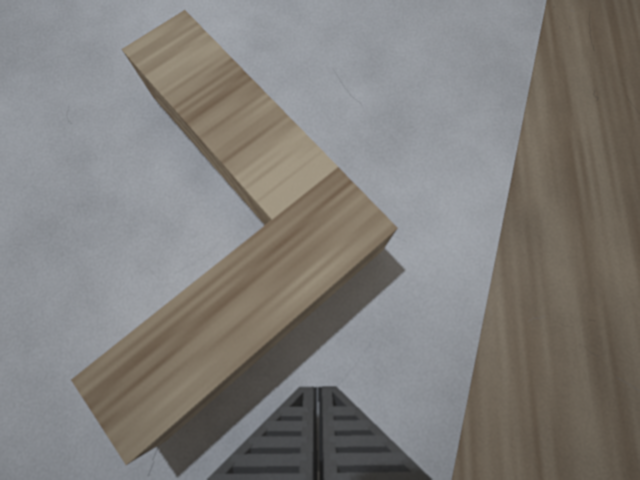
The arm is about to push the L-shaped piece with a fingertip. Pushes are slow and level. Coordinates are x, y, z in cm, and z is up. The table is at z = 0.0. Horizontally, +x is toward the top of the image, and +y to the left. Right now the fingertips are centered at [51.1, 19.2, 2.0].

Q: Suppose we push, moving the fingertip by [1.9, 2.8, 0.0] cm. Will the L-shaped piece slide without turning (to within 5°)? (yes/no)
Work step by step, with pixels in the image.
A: The push goes from [317, 397] to [217, 323].
In the image, it goes mostly left.
The center of mass is at [242, 216]. Projected to the push's height, it's at [237, 207].
The push's line passes below the center of mass.
Pushing left, below the center of mass, turns it clockwise.
Answer: no

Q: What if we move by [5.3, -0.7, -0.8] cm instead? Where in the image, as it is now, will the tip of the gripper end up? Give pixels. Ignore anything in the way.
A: [340, 215]
